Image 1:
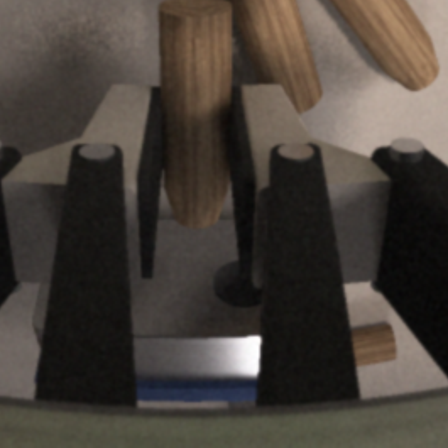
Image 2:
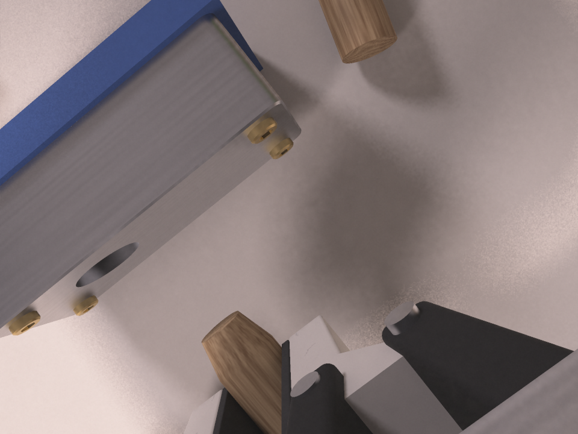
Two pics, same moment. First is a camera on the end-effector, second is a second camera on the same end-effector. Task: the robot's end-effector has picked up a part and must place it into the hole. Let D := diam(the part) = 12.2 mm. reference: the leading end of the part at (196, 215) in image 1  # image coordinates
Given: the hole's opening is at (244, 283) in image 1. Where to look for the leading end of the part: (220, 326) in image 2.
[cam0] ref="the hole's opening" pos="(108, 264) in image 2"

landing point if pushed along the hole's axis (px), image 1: (196, 284)

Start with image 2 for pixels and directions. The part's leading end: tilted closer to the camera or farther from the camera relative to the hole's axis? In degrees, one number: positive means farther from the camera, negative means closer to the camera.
-9

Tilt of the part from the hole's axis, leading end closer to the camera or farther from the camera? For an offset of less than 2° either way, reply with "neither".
closer

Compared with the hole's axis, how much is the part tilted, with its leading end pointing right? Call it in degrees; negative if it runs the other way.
-3

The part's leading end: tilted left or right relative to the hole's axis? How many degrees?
3° left

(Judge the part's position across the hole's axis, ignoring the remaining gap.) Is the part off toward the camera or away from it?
toward

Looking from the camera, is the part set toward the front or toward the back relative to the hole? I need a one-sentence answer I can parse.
It is set toward the front.
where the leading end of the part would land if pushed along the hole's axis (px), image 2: (149, 231)
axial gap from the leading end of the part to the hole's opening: 21 mm
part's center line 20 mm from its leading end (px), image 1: (195, 124)
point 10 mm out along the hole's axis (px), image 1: (246, 253)
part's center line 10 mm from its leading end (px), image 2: (255, 369)

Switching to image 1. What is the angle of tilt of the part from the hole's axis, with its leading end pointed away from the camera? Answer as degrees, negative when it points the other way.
-10
